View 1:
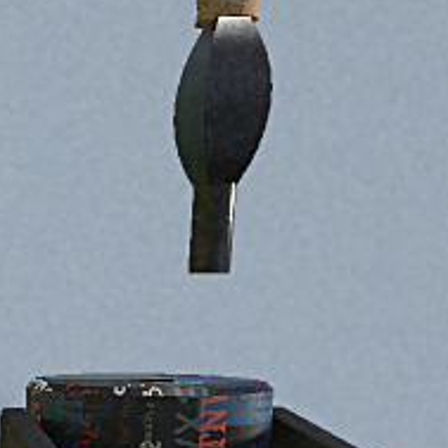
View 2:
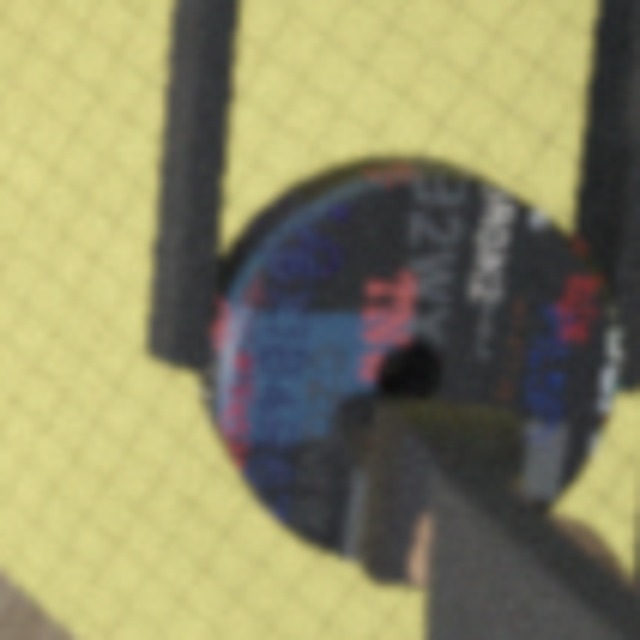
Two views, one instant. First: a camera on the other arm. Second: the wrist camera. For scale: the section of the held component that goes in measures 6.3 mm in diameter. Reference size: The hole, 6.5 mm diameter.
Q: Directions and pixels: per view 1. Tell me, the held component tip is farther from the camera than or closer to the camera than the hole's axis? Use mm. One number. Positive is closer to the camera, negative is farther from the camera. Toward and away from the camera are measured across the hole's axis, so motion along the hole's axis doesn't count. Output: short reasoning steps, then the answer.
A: View 1: tip at (208, 273), hole at (153, 380)
View 2: tip at (364, 423), hole at (410, 375)
Let g be the gap along the axis, d the offset away from view 1's camera, and s the offset to the right in view 1
s ≈ 7.4 mm
In view 1 it looks 17.0 mm out along the axis: 1.0 g + 0.06 d = 17.0
In view 2 it looks -5.7 mm across the axis (right is positive): -0.93 d - 0.36 s = -5.7
Solving: g = 16.8 mm, d = 3.3 mm
Answer: -3.3
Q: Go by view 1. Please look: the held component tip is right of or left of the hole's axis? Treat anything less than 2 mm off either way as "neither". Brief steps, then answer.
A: Tip at (208, 273), hole at (153, 380)
Gap along the axis ≈ 16.8 mm
Pushed straight in, it lands at (202, 379)
Its miss has a component of 48.6 px right
Scale that way ≈ 6.58 px/mm
Offset = 48.6 / 6.58 = 7.4 mm
Answer: right
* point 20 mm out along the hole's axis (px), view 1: (160, 252)
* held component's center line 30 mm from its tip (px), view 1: (222, 71)
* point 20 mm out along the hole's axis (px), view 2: (466, 432)
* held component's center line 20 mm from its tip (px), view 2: (422, 480)
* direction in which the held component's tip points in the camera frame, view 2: [-0.01, -0.29, 0.96]
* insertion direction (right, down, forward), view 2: [-0.01, -0.33, 0.94]
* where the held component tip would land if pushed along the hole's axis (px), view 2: (324, 377)
